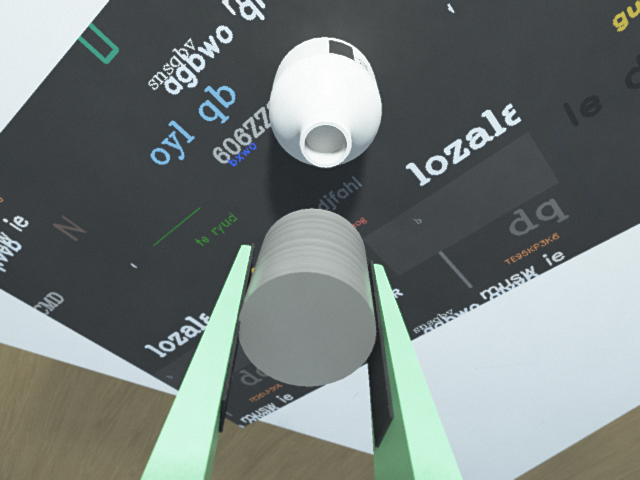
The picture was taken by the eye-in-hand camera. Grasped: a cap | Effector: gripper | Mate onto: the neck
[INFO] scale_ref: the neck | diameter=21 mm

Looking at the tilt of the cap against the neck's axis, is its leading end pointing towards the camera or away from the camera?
Away
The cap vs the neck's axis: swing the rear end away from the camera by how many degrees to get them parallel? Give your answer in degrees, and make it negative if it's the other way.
13
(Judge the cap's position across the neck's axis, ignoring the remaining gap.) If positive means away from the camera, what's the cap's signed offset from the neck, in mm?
-11.7 mm
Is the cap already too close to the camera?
Yes
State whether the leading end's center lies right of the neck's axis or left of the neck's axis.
Left
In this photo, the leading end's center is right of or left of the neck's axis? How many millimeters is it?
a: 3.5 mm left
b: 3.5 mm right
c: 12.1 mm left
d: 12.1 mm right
a
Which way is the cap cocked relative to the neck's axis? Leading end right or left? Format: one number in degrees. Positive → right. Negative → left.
1
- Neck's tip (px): (325, 145)
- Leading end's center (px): (313, 257)
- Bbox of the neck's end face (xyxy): [300, 121, 350, 167]
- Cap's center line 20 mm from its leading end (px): (309, 301)
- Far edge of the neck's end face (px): (325, 167)
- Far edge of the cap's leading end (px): (313, 301)
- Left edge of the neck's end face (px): (300, 144)
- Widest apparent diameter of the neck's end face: 50 px
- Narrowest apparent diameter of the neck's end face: 46 px
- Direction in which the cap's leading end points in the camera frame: [0.01, -0.42, 0.91]
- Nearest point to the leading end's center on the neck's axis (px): (327, 292)
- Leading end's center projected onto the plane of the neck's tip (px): (316, 117)
